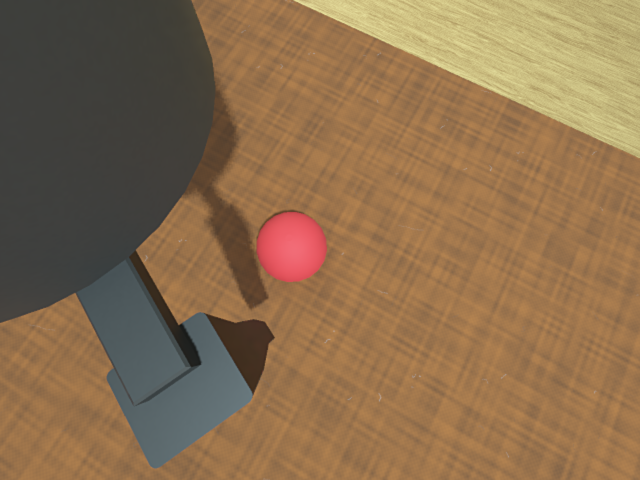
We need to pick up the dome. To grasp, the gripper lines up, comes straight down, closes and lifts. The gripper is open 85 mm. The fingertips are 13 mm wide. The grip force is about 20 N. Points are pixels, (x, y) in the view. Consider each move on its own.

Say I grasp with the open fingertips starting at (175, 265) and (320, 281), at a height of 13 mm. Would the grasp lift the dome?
No.

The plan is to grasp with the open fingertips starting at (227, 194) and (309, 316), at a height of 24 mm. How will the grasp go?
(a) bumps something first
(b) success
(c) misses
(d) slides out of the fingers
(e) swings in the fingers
c
